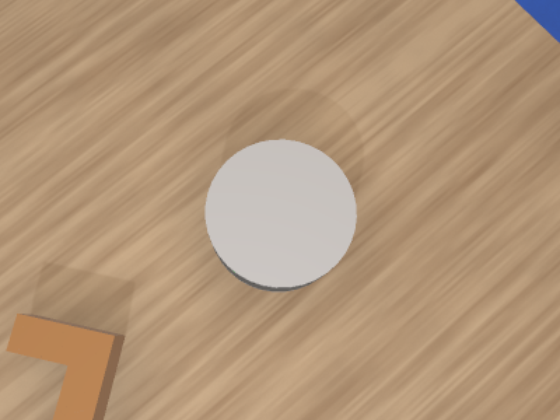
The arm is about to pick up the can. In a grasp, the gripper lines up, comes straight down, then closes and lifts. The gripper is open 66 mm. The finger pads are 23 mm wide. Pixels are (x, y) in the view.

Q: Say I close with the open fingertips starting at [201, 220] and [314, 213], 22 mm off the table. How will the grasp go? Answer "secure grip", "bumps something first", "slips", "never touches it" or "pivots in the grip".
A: bumps something first
